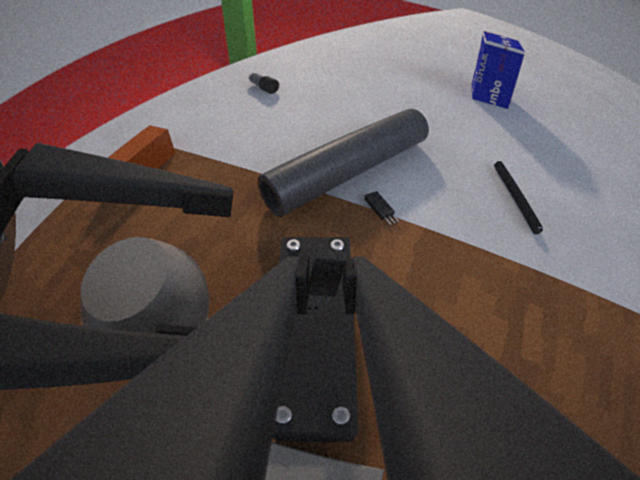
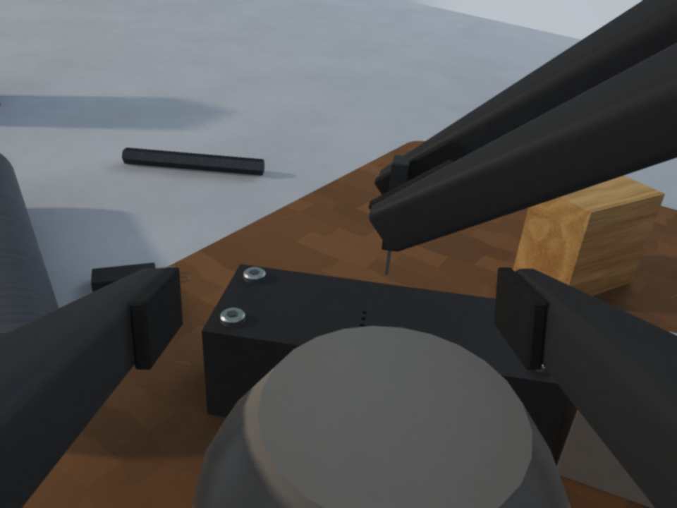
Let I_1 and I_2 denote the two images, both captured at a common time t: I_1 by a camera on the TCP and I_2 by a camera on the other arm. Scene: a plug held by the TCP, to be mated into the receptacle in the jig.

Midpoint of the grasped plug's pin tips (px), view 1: (319, 301)
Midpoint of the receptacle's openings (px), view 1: (309, 308)
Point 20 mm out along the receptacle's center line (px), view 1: (307, 278)
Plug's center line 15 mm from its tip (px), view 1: (325, 276)
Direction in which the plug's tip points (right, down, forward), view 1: [-0.14, 0.63, 0.77]
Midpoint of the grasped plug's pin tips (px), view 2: (387, 269)
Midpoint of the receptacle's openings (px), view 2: (363, 318)
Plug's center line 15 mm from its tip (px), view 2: (395, 208)
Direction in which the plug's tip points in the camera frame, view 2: [-0.08, 0.92, 0.38]
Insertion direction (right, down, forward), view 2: [-0.06, 0.86, 0.51]
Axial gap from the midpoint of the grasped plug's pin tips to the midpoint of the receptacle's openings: 11.9 mm
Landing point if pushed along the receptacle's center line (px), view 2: (382, 311)
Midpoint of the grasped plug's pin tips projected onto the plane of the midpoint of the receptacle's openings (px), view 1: (319, 317)
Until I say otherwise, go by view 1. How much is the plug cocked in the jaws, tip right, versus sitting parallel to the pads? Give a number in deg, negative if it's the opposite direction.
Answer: -8
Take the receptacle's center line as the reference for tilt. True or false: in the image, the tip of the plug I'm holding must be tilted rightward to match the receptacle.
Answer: True
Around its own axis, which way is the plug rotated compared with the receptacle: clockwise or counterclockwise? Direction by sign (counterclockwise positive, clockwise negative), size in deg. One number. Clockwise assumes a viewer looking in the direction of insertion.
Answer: 0
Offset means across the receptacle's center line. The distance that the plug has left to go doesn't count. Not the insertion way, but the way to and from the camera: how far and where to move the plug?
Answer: 4.4 mm farther from the camera
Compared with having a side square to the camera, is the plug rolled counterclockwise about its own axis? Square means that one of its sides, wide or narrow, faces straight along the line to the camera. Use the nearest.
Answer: Yes
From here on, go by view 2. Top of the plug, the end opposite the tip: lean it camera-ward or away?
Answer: Camera-ward
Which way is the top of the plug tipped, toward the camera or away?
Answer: away
